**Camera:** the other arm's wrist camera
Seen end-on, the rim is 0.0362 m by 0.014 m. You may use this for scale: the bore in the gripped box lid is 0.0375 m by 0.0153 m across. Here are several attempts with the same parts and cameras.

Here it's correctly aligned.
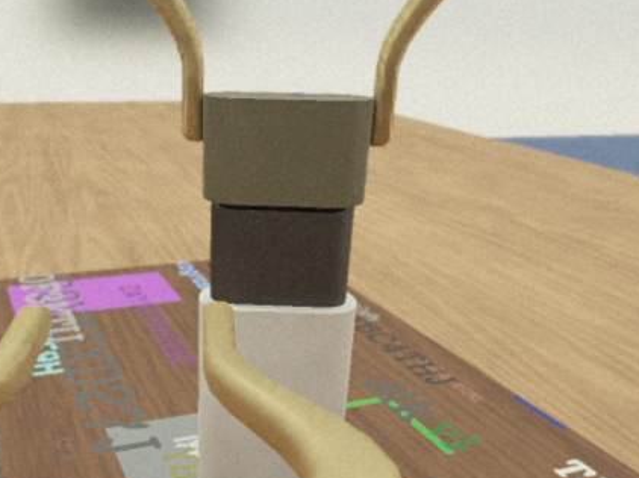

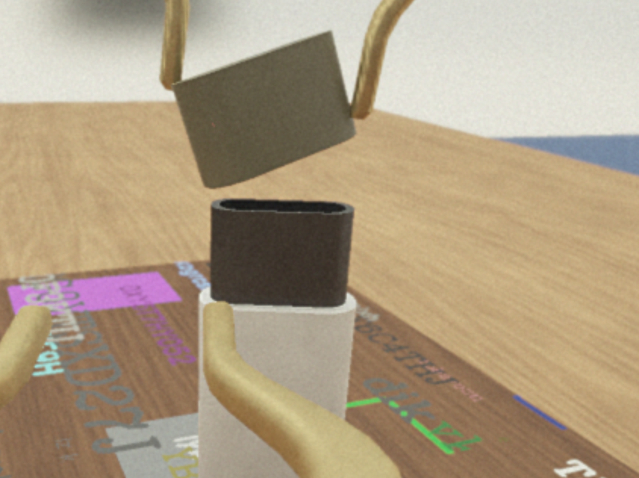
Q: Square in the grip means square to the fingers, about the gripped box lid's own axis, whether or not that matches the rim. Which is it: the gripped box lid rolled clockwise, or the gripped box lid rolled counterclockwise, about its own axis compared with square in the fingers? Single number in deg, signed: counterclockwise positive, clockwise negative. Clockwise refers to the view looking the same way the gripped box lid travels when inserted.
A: +26
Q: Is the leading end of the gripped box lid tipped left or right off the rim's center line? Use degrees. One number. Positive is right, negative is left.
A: +19
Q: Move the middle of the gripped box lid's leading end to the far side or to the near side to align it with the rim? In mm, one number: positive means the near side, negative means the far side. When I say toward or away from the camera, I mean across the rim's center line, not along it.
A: -2
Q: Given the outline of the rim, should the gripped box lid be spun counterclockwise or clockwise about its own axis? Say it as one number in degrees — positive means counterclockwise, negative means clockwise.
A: -26
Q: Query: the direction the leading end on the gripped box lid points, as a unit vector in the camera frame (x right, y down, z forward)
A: [0.30, 0.88, 0.36]

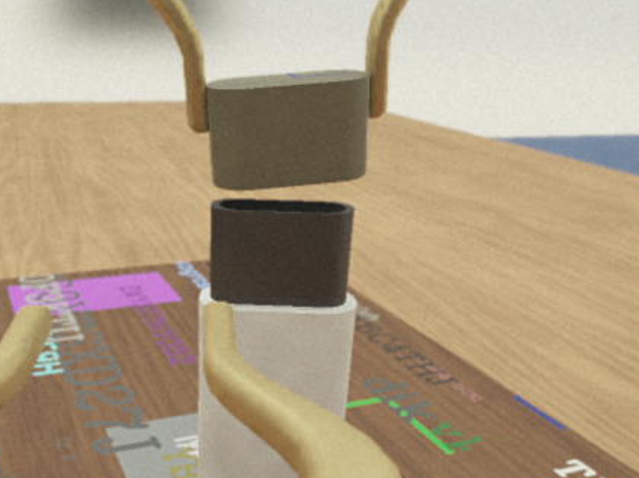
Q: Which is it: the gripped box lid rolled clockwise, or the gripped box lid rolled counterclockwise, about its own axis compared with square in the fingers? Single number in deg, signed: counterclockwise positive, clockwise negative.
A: 0
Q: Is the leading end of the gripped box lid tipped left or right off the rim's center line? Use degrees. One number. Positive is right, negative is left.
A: +4
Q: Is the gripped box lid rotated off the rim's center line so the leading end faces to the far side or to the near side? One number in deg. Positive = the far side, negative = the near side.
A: +5
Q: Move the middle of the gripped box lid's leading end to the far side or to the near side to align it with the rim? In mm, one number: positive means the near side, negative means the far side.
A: +10
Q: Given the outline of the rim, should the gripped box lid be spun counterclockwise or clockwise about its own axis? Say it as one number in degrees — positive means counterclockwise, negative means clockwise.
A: -10
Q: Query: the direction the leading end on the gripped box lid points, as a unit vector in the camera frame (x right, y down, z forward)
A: [0.06, 0.88, 0.47]

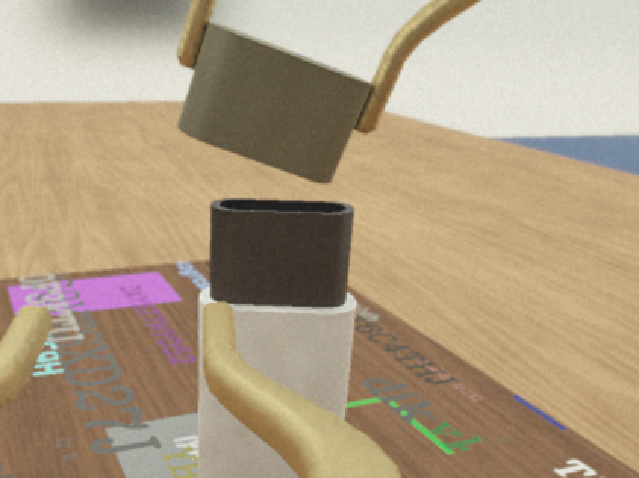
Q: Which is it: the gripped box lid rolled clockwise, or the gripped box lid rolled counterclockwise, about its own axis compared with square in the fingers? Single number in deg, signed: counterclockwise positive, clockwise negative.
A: 0
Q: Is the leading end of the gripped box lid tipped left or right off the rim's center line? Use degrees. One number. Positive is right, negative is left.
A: -18
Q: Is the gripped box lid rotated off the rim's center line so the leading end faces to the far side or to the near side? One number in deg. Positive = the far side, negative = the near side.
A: +1
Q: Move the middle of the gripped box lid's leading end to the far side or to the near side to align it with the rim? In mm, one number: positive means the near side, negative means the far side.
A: 0
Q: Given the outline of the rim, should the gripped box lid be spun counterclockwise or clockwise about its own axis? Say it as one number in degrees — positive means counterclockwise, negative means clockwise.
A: -1
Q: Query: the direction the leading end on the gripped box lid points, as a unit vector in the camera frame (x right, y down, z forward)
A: [-0.33, 0.85, 0.41]

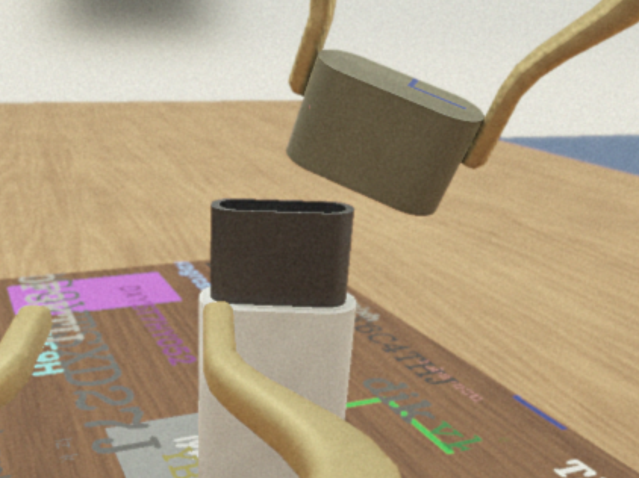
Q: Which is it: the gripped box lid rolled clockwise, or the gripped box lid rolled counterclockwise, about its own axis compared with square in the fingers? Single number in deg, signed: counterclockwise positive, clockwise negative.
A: 0
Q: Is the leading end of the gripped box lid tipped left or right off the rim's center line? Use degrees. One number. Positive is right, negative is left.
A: -16
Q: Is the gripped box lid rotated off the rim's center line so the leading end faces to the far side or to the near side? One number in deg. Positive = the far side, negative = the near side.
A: +14
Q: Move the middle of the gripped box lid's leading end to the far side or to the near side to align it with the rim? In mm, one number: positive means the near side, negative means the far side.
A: +4
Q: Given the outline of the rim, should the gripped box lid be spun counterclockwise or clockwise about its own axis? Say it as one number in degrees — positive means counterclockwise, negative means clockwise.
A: +19
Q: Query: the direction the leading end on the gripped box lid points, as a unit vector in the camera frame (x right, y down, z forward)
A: [-0.25, 0.75, 0.61]

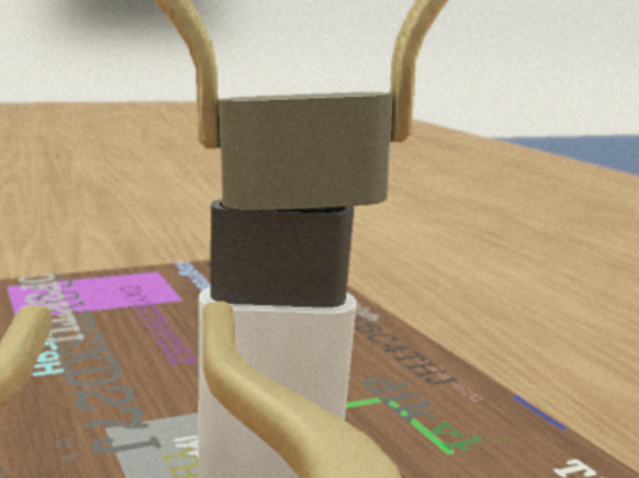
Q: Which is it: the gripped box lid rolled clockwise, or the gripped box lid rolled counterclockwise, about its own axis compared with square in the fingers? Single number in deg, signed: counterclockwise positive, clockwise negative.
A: +3
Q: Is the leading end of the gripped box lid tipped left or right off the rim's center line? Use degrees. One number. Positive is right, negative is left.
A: +3
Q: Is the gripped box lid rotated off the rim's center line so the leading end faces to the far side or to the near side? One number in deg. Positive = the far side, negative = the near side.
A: -2
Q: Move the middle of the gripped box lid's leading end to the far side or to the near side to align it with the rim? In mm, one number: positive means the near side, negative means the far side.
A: -3
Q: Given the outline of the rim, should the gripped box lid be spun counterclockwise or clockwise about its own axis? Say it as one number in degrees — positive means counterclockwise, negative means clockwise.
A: -7
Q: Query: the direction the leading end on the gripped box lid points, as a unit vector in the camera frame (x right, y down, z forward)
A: [0.04, 0.93, 0.36]

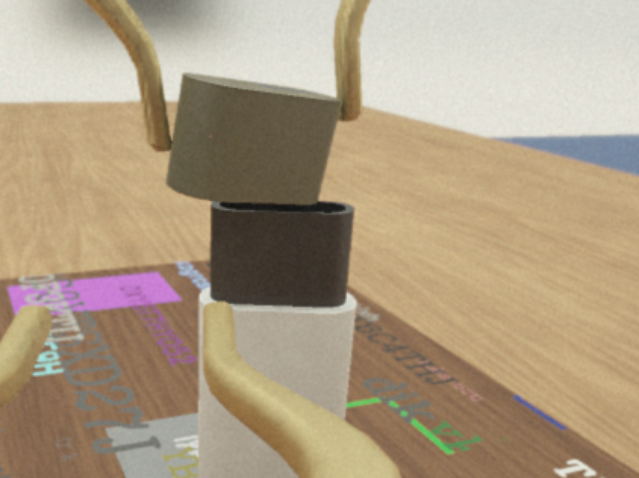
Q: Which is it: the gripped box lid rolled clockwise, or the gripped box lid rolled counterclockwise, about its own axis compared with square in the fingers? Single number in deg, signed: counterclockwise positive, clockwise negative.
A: +15
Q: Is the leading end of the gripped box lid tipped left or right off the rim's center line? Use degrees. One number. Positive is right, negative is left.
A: -9
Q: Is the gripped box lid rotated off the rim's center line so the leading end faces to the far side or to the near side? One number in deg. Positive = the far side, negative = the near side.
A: 0
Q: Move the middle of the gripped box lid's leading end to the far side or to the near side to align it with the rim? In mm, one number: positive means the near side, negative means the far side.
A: -7
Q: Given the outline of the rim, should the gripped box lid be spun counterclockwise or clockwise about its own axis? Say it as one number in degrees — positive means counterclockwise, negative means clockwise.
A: -34
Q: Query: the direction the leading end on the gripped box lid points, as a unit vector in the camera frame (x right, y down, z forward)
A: [-0.18, 0.90, 0.40]

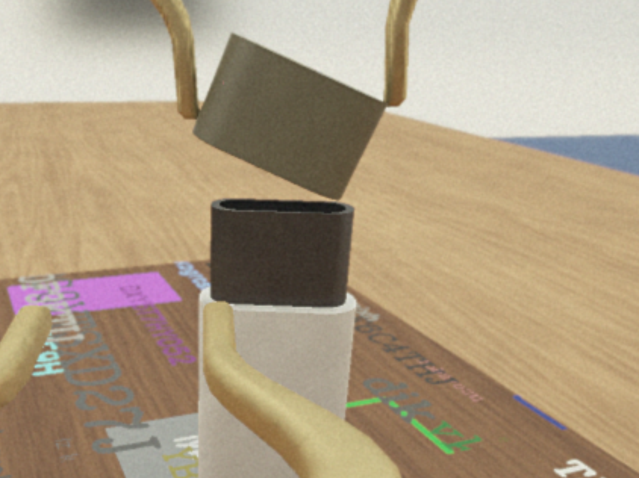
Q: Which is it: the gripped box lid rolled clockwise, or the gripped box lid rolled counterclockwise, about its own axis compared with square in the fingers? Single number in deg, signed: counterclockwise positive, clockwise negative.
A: -5
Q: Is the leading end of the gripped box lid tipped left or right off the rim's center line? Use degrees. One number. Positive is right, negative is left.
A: -22
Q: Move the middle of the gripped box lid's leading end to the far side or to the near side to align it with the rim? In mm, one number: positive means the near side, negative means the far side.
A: 0
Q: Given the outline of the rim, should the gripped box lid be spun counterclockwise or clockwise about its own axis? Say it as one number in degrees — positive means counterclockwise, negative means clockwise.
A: +6
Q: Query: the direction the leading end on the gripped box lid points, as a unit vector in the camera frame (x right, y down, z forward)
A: [-0.39, 0.84, 0.38]
